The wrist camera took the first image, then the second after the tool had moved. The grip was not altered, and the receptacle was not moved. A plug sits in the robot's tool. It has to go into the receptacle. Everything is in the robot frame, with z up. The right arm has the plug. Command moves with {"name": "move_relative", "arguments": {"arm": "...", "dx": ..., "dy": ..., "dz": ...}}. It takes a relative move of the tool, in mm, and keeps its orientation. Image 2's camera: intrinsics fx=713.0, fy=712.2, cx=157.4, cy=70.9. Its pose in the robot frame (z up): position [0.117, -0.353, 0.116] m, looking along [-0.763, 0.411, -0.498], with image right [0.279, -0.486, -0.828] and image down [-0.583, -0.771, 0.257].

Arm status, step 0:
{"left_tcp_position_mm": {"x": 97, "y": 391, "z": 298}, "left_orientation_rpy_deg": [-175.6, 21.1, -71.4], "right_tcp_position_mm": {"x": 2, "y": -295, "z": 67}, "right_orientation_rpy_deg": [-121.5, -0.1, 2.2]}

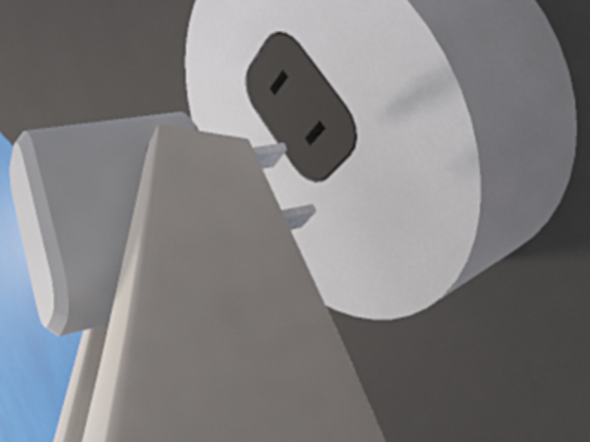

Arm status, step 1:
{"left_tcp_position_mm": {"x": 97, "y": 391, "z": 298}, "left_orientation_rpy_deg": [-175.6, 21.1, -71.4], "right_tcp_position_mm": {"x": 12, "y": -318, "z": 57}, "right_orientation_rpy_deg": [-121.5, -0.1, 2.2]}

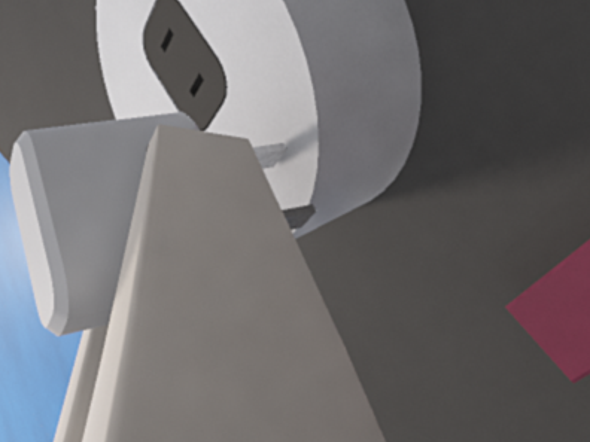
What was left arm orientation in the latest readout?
[-175.6, 21.1, -71.4]
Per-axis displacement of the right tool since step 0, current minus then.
{"x": 10, "y": -23, "z": -10}
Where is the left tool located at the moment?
{"x": 97, "y": 391, "z": 298}
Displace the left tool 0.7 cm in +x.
{"name": "move_relative", "arguments": {"arm": "left", "dx": 7, "dy": 0, "dz": 0}}
